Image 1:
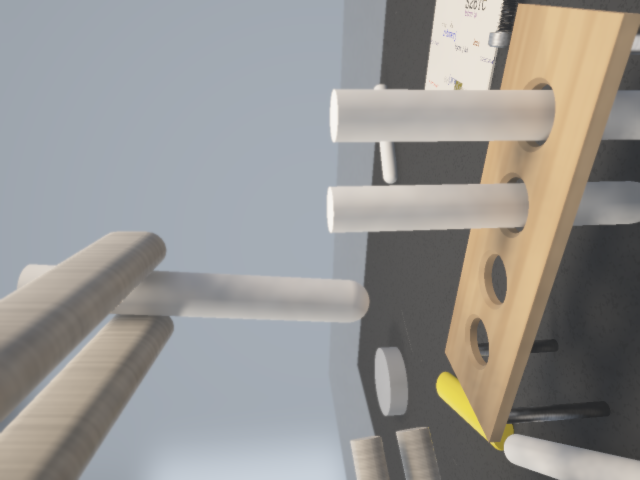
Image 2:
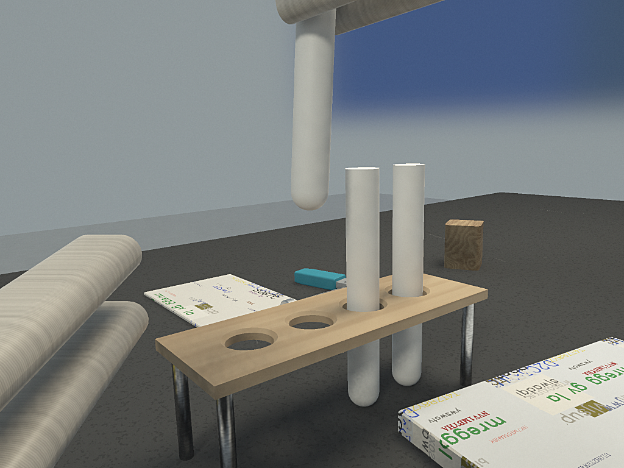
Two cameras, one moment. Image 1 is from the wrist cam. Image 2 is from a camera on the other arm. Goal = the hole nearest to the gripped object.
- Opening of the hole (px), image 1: (491, 279)
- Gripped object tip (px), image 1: (368, 302)
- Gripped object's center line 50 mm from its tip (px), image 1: (199, 294)
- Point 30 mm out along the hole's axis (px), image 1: (400, 283)
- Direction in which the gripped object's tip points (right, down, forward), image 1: [0.99, 0.06, 0.13]
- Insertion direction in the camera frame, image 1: [0.99, -0.03, 0.10]
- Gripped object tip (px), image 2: (309, 210)
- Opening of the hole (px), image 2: (311, 319)
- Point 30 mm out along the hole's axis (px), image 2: (308, 238)
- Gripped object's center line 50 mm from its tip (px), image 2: (314, 56)
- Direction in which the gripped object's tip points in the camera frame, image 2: [-0.03, 0.99, 0.12]
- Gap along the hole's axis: 4.08 cm
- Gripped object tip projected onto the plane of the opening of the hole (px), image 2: (312, 325)
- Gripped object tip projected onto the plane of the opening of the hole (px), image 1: (496, 296)

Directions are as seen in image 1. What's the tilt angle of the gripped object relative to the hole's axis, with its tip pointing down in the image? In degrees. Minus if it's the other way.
5

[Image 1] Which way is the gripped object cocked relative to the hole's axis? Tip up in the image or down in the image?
Down

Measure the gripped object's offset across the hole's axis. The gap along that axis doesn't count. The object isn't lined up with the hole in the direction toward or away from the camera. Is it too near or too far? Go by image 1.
Too near

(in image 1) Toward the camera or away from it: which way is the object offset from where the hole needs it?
Toward

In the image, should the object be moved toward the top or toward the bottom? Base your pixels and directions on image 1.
Top

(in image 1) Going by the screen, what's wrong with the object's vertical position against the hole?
It's low

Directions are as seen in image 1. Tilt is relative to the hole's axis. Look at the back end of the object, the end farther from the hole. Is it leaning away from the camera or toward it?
Toward it

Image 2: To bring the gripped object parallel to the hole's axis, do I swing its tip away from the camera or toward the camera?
Away

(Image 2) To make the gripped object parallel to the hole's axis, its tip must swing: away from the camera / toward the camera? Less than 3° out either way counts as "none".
Away

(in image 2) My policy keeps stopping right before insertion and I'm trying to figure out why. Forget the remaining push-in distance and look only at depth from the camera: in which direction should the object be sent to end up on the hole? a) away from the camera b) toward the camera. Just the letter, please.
a

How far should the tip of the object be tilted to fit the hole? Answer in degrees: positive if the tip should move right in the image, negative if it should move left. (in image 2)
+4°
